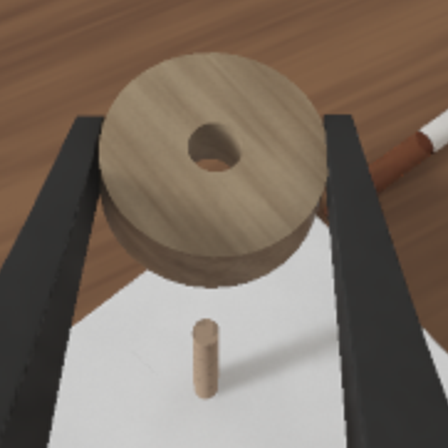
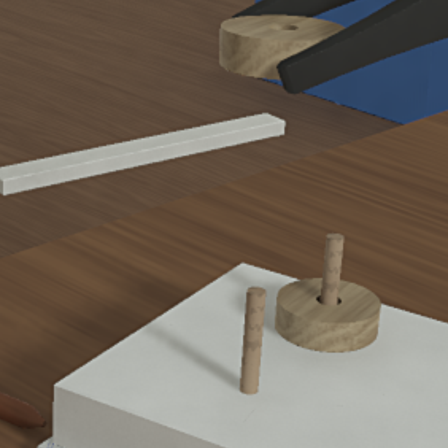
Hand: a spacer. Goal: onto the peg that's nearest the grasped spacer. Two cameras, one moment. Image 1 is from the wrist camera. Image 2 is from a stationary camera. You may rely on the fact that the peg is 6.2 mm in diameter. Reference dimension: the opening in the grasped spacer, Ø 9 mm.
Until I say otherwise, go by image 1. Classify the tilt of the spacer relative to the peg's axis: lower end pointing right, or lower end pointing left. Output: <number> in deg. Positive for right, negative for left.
-4
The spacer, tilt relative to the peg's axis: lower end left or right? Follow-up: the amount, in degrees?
4° left
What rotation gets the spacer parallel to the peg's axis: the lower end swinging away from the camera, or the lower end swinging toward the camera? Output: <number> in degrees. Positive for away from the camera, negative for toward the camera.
0
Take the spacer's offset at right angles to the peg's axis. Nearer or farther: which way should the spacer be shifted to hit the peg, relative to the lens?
Farther
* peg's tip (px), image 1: (205, 331)
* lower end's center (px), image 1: (210, 182)
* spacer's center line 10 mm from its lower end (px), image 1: (214, 151)
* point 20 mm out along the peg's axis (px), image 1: (205, 295)
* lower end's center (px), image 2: (281, 65)
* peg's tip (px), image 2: (256, 290)
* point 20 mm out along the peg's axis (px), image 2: (260, 232)
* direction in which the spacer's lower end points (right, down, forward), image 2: [-0.03, 0.93, 0.37]
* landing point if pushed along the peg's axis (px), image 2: (263, 288)
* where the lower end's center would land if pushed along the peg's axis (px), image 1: (209, 344)
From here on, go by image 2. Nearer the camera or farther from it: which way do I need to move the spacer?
Nearer the camera.
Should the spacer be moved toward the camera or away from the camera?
toward the camera
